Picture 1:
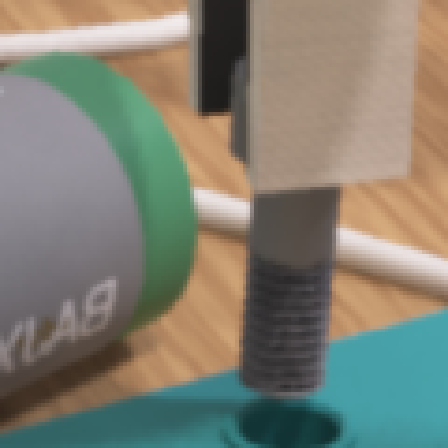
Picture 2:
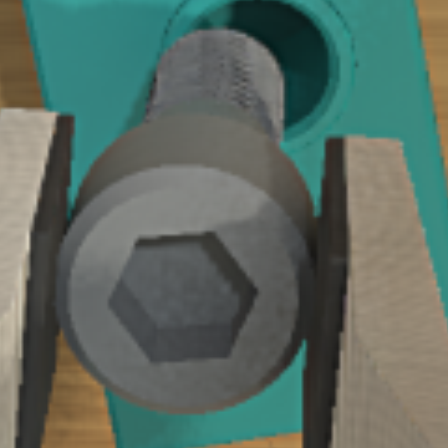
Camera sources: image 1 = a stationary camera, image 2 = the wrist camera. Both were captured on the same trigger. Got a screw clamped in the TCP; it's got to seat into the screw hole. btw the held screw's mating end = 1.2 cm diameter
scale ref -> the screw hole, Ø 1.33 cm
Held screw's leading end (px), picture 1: (280, 381)
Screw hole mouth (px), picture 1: (289, 424)
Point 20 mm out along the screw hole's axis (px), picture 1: (293, 287)
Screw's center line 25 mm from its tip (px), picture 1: (295, 205)
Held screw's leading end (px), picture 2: (218, 90)
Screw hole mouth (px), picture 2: (257, 69)
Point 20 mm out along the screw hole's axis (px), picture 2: (253, 164)
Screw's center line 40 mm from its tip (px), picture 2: (187, 273)
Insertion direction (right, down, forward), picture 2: [0.00, -0.22, 0.98]
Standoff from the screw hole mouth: 4.7 mm
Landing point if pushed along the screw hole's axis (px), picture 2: (220, 69)
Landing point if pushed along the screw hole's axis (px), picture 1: (279, 413)

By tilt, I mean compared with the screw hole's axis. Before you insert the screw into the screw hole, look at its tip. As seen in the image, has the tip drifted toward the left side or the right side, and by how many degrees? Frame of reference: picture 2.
The right side, 1.8 degrees

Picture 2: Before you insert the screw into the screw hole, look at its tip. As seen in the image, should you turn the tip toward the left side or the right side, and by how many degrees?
The left side, 1.8 degrees

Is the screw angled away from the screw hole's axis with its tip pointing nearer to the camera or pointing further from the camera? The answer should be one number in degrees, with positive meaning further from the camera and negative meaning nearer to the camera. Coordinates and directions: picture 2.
4.1

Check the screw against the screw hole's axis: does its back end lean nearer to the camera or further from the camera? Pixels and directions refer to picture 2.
Nearer

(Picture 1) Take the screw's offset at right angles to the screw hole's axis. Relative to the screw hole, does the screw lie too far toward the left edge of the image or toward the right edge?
It lies too far toward the left edge.

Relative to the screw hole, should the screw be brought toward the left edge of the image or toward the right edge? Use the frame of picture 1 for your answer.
It should be brought toward the right edge.

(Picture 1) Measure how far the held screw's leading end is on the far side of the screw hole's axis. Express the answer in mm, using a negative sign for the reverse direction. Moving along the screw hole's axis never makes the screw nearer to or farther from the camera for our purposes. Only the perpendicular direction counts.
3.0

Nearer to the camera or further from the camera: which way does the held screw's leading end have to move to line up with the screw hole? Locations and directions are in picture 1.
Nearer
